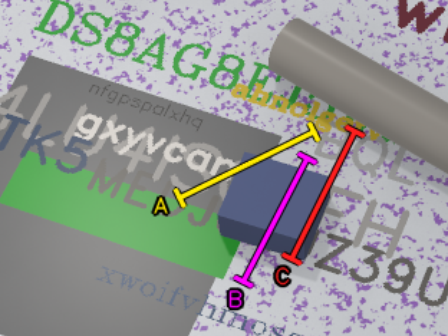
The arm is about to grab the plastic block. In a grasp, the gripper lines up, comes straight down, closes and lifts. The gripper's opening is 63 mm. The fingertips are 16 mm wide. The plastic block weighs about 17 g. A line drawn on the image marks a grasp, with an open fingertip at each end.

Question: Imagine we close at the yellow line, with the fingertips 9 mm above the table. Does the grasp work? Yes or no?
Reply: No
